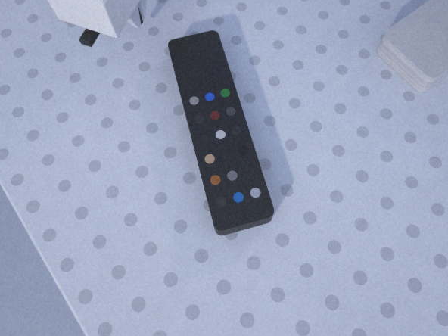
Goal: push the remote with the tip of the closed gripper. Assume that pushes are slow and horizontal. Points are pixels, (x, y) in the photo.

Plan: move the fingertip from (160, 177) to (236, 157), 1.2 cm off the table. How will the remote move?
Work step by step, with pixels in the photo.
In the photo, it goes mostly right.
The center of mass is at (216, 125).
The push's line passes below the center of mass.
Pushing right, below the center of mass, turns it counterclockwise.
Answer: It slides, and turns counterclockwise by about 20° (seen from above).
